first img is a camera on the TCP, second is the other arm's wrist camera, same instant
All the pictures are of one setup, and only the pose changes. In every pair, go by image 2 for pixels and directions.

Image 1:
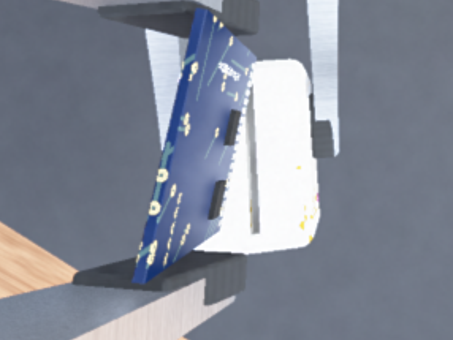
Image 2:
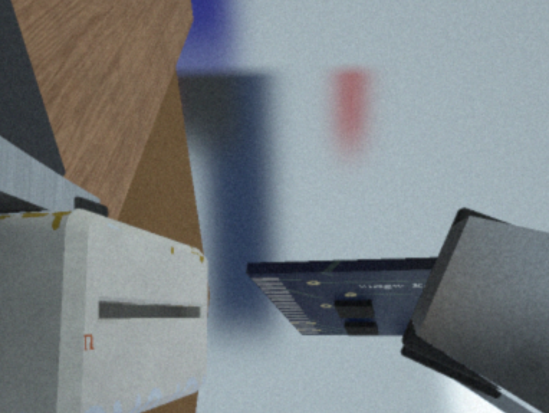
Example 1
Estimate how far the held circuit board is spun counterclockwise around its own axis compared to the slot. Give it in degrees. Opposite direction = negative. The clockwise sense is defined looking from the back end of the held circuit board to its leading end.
-14
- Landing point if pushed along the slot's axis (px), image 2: (151, 308)
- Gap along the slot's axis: 23.2 mm

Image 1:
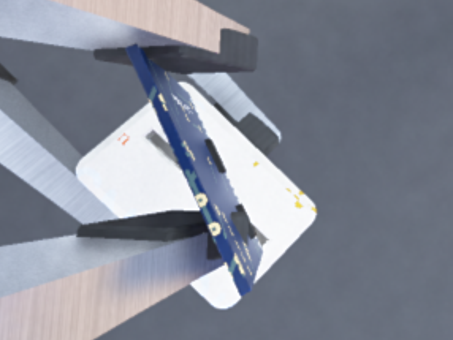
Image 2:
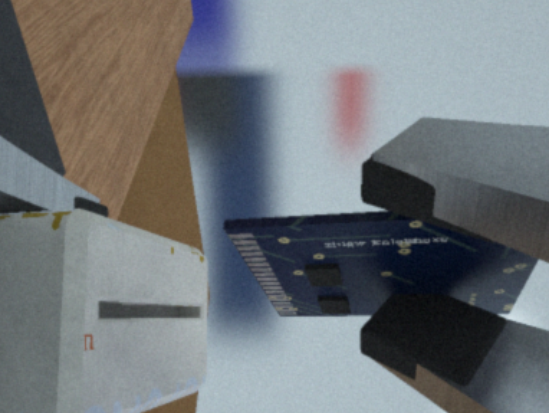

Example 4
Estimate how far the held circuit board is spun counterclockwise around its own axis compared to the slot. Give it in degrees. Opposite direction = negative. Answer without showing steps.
-19
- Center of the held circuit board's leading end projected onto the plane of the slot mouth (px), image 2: (166, 279)
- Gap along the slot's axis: 17.7 mm

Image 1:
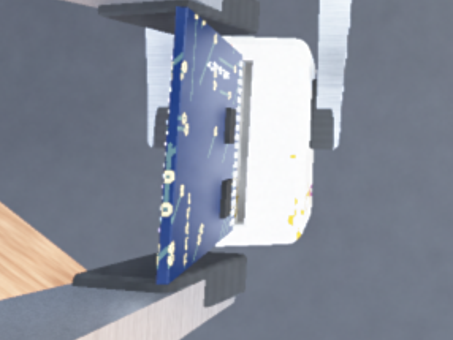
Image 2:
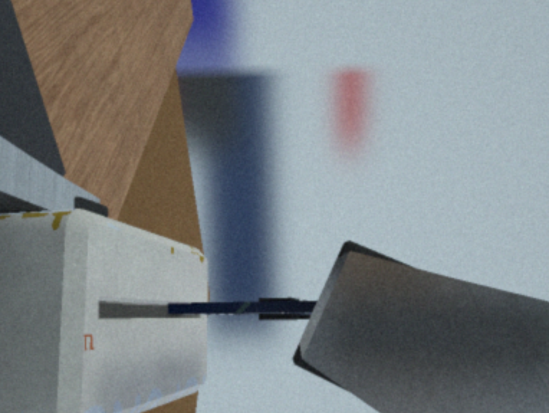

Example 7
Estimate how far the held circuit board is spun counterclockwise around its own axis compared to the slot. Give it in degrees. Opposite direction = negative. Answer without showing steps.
0
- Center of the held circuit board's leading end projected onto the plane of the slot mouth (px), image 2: (162, 311)
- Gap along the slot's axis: 10.2 mm
